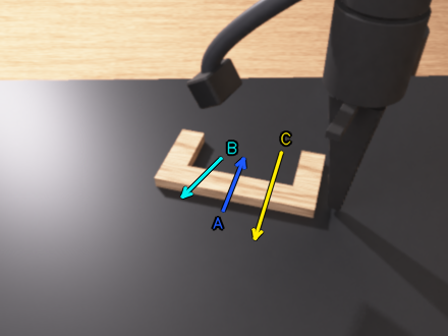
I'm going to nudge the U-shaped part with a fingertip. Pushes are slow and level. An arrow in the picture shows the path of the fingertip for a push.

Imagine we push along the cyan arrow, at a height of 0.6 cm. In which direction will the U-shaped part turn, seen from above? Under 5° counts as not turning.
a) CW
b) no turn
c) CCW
c
